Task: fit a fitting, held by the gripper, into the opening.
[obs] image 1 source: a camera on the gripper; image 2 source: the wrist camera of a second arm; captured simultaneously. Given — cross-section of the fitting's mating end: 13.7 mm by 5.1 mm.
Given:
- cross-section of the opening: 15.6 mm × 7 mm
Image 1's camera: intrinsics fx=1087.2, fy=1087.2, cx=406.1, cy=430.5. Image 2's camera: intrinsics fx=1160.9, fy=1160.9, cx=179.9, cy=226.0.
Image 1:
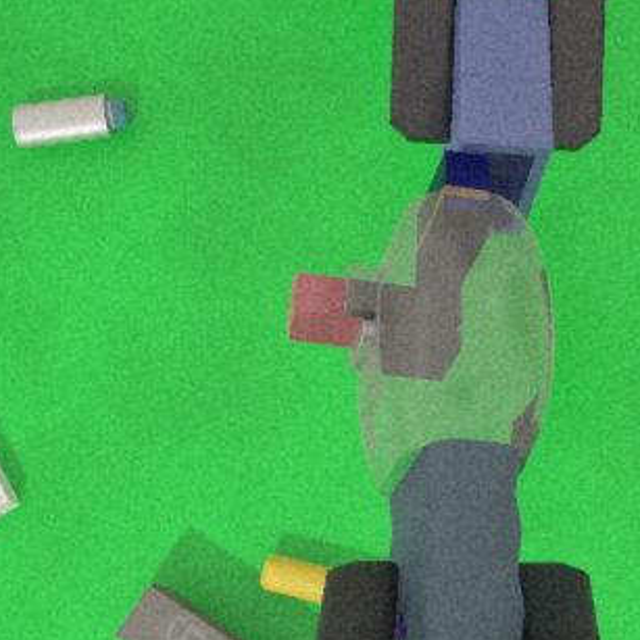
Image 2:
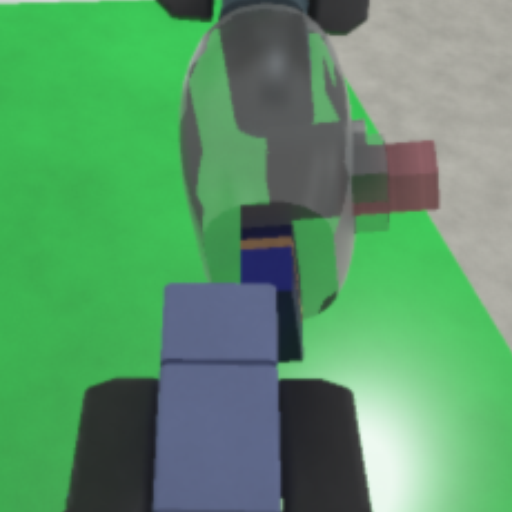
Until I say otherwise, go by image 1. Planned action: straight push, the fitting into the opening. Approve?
Not yet. Twist the fitting 7.3° counterclockwise, as seen from its rear end. Shift the fitting 5 mm right and 2 mm farther from the camera. Then slide it straight in.

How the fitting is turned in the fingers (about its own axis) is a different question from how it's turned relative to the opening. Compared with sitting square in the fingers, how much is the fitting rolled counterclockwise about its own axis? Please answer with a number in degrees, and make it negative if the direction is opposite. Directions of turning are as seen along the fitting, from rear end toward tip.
-15.1

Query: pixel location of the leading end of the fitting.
[451, 184]

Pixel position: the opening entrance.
[493, 192]

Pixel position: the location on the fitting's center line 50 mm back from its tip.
[450, 598]

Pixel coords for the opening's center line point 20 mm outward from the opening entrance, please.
[496, 341]

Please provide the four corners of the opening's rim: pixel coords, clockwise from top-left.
[474, 151], [535, 155], [510, 228], [456, 225]

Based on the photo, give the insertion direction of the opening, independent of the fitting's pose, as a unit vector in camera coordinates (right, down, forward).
[0.02, -0.93, 0.37]

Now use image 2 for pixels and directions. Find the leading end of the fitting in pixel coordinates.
[273, 328]

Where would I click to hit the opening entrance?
[220, 336]

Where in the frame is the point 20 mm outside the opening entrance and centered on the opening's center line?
[222, 186]

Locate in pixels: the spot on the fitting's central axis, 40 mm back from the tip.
[267, 54]

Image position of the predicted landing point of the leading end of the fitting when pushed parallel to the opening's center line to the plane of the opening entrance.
[273, 330]

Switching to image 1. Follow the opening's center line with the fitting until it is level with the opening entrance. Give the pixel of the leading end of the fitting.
[451, 183]
